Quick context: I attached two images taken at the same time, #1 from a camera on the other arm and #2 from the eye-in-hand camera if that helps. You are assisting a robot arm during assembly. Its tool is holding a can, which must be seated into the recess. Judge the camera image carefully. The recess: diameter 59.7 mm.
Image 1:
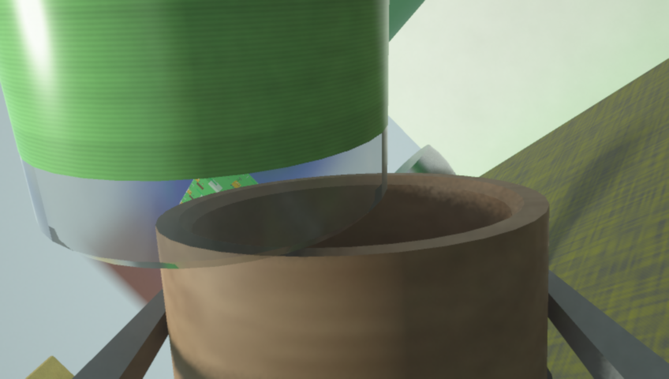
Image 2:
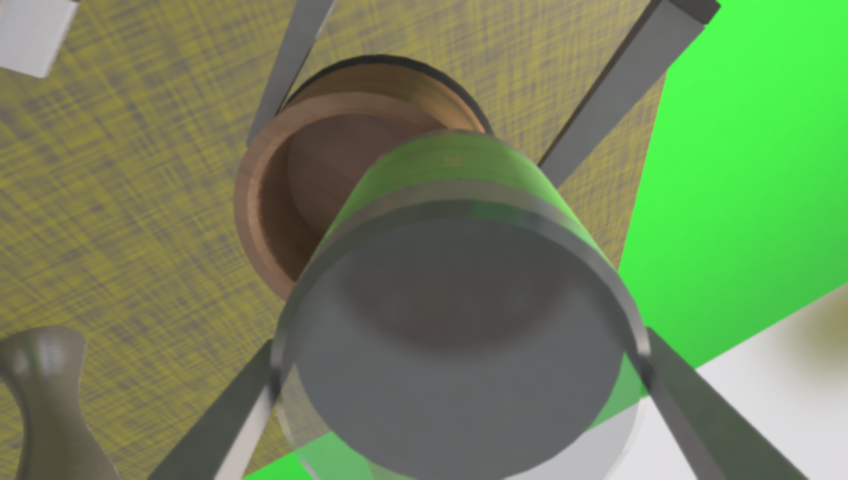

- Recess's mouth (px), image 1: (348, 200)
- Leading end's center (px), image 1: (222, 193)
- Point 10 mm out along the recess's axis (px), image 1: (345, 149)
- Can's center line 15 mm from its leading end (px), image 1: (212, 105)
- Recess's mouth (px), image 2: (361, 223)
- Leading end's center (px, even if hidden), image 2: (452, 234)
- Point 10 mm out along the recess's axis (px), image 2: (354, 239)
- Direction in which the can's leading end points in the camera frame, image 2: [0.04, -0.29, 0.96]
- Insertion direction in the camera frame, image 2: [0.11, -0.45, 0.88]
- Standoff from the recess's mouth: 5.0 mm
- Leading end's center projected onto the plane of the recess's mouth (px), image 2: (453, 226)
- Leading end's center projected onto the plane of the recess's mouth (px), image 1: (225, 222)
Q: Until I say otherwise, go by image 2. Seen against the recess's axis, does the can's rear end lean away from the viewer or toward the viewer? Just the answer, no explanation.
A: Toward
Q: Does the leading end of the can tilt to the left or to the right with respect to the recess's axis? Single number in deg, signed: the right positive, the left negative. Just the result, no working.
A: -1.2
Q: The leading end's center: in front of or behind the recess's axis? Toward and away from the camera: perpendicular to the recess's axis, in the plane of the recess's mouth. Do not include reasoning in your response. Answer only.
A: In front
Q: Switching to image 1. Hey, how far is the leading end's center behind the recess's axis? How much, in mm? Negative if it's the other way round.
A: -10.6
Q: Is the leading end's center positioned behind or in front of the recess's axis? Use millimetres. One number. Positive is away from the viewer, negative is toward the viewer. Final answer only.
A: -10.6
